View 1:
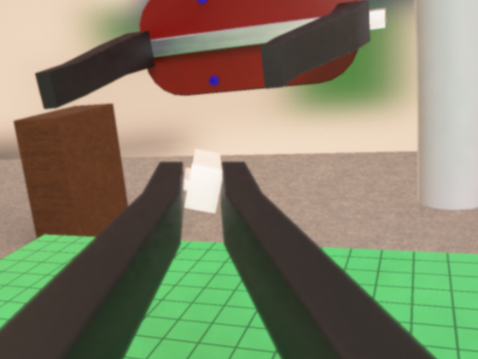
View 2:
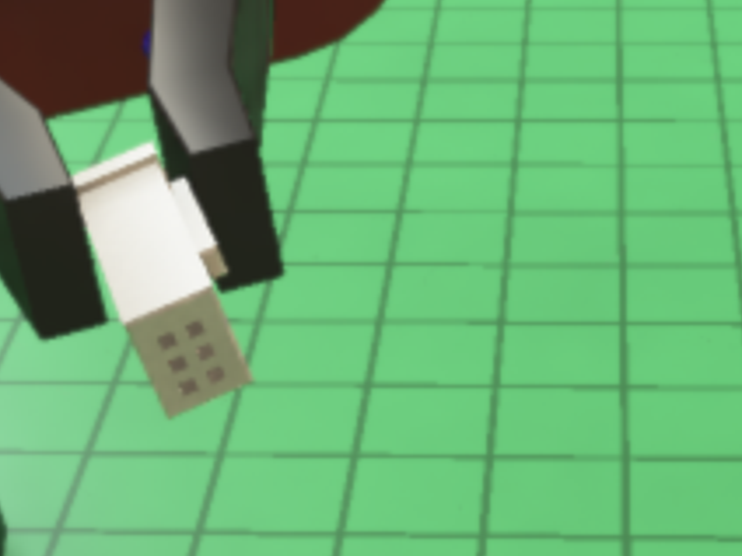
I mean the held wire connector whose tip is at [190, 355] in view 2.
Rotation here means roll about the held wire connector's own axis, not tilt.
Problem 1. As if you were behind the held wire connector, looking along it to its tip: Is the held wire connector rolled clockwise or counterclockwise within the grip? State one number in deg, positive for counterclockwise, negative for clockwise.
-10
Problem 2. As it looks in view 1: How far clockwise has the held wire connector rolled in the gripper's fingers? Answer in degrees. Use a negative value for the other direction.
10
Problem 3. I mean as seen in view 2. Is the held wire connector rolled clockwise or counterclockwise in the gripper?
Counterclockwise
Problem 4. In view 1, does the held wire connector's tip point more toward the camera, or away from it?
Away
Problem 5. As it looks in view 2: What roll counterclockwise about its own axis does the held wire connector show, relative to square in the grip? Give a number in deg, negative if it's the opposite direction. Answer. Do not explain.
10
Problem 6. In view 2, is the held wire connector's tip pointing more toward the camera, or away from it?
Toward
